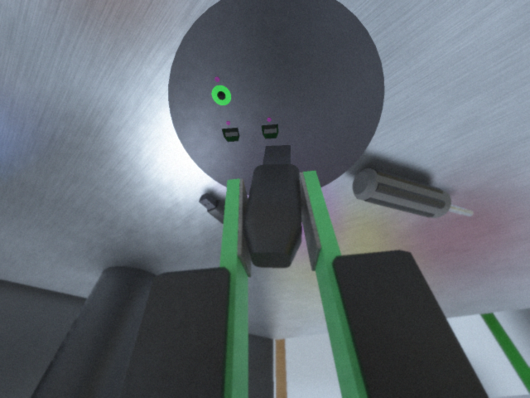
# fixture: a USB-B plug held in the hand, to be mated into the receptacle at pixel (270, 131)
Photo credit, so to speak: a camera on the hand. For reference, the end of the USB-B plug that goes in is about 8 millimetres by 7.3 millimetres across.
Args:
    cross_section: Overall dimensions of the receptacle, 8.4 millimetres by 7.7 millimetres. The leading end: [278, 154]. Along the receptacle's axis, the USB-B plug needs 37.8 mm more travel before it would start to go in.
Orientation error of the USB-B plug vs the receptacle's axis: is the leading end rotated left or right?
right
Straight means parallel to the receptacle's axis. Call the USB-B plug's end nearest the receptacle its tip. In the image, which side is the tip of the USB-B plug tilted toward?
Right
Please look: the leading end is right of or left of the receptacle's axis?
right
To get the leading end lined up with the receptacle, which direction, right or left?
left
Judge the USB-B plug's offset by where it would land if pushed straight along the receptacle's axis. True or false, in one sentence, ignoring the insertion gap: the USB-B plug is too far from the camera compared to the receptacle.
False, it is not too far from the camera.
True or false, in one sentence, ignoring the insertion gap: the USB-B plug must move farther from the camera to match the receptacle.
True, it must move farther from the camera.
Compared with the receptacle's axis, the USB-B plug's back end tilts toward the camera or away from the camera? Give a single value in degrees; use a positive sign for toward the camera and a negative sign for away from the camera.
+1
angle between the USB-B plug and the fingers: 9 deg
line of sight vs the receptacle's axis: 29 deg
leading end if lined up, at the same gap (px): [270, 182]
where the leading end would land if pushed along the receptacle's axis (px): [276, 106]
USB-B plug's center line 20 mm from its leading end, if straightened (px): [280, 198]
